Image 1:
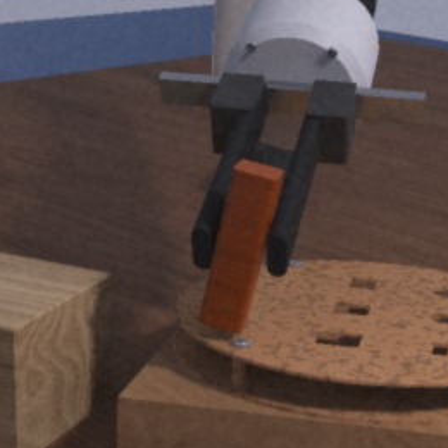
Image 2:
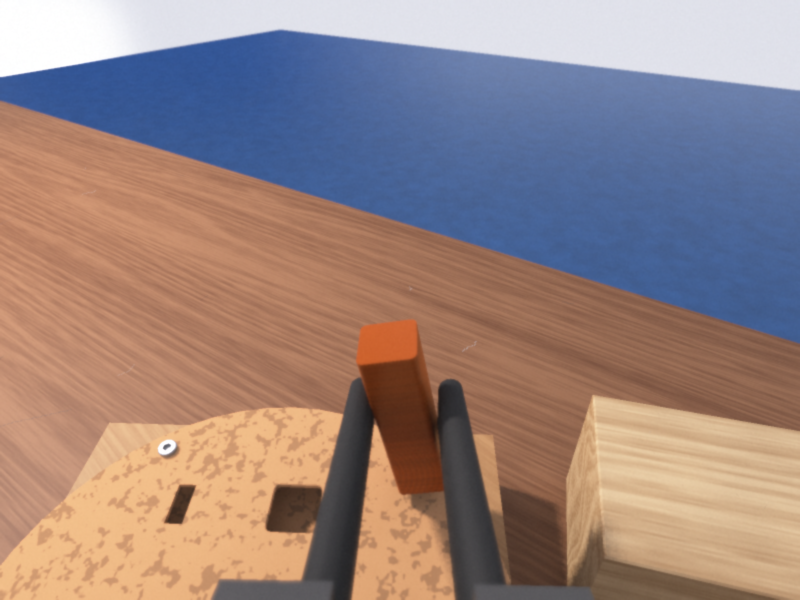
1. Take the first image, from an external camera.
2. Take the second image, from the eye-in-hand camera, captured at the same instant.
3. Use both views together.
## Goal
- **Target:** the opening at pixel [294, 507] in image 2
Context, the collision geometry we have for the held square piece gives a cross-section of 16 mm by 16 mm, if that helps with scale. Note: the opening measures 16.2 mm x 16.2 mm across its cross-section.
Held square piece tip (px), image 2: (422, 471)
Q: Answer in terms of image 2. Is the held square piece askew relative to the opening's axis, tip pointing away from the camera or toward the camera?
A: Toward
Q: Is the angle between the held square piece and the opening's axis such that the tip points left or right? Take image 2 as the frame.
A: Right
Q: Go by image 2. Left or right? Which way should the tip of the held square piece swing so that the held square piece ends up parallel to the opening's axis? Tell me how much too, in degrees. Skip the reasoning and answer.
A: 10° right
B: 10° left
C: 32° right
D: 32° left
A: B
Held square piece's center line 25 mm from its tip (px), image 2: (409, 423)
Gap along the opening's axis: 5.6 mm
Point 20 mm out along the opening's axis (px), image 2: (286, 473)
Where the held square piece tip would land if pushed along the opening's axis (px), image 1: (222, 335)
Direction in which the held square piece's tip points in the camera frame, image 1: [-0.24, 0.92, 0.30]
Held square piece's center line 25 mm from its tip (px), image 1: (238, 258)
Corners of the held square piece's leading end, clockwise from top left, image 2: (399, 453), (445, 449), (447, 491), (398, 495)
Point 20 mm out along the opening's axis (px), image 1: (342, 286)
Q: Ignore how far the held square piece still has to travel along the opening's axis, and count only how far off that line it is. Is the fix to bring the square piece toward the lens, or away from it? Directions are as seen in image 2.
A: Toward the lens, 3.8 mm.
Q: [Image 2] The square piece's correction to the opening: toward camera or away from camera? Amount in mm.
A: Toward camera, 3.8 mm.
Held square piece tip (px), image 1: (222, 321)
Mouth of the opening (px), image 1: (338, 338)
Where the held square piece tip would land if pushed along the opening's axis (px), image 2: (422, 480)
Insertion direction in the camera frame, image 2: [0.00, 0.77, 0.63]
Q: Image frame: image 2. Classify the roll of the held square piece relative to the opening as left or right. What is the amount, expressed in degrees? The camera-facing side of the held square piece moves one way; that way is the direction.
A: Right, 1°
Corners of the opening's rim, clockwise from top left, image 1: (320, 329), (362, 333), (357, 347), (313, 342)
